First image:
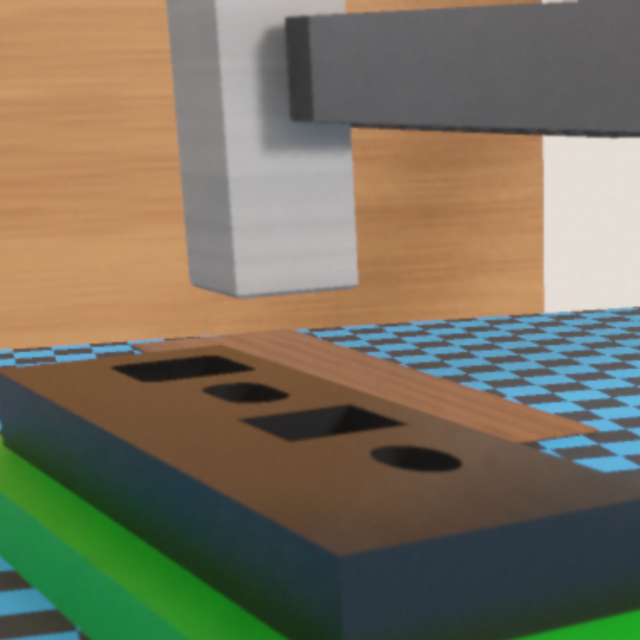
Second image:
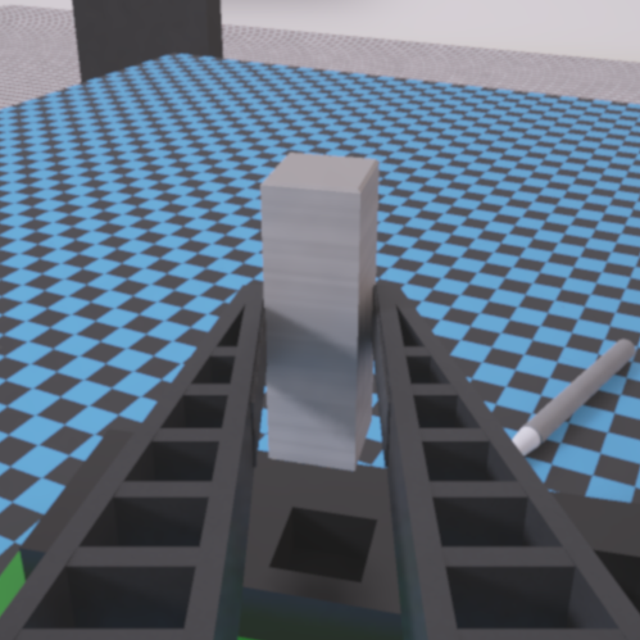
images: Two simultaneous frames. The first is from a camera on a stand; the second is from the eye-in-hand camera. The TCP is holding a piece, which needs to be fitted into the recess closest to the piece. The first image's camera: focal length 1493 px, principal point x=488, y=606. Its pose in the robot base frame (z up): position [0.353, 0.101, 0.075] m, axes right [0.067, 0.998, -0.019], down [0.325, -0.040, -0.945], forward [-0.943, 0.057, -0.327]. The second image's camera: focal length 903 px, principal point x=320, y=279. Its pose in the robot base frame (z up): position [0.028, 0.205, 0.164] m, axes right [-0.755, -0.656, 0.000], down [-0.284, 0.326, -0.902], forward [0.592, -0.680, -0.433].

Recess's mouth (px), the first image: x=321, y=422
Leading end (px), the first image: x=272, y=287
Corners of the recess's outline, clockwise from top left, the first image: x=235, y=419, x=350, y=403, x=409, y=424, x=289, y=442
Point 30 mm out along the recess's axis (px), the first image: x=310, y=219
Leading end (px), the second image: x=321, y=441
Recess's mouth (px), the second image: x=324, y=542
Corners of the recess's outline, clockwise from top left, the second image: x=292, y=506, x=377, y=519, x=361, y=582, x=268, y=567
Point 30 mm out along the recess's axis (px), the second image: x=325, y=428
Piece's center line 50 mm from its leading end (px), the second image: x=321, y=226
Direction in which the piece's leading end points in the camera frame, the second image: [0.00, 0.90, 0.43]
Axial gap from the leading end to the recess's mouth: 21 mm
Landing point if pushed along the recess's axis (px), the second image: x=321, y=517
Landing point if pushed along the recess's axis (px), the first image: x=282, y=431

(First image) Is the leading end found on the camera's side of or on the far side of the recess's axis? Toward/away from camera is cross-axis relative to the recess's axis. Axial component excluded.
Camera's side

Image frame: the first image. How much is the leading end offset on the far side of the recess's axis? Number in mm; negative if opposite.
-5

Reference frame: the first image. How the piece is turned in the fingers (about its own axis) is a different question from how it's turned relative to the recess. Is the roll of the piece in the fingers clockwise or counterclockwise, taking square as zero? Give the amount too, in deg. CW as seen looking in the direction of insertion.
Clockwise, 14 degrees

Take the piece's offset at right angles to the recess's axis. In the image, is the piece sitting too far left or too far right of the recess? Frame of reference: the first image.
Left

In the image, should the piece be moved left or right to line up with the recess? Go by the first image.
Right
